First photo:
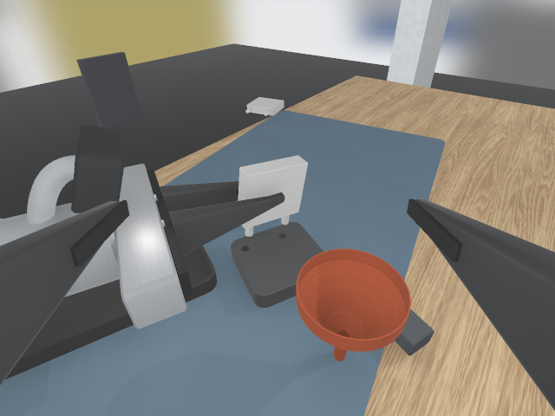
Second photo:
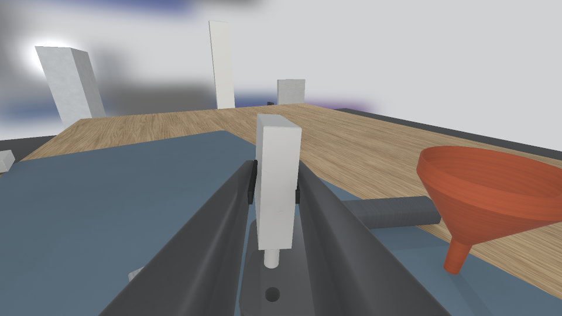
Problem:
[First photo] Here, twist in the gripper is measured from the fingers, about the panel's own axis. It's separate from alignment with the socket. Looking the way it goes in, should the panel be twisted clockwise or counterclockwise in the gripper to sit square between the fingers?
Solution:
It should be twisted clockwise in the gripper.

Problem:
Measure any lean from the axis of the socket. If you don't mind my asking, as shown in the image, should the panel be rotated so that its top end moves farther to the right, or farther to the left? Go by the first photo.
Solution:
Its top end should move 7° farther to the left.

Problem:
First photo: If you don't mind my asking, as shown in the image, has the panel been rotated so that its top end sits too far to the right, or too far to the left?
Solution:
Its top end sits 7° too far to the right.

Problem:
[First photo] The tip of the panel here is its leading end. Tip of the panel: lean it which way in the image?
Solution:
Right

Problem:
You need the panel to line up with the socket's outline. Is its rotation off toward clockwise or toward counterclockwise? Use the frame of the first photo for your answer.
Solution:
It's off toward counterclockwise.

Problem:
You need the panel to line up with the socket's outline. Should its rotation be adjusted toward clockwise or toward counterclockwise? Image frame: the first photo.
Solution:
It should be adjusted toward clockwise.

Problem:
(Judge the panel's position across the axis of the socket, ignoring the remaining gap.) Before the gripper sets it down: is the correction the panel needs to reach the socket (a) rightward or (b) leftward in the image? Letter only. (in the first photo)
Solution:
b

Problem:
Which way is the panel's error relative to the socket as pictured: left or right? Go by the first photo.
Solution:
Right

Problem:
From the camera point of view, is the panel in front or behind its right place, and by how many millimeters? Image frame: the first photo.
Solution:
Behind, 4.2 mm
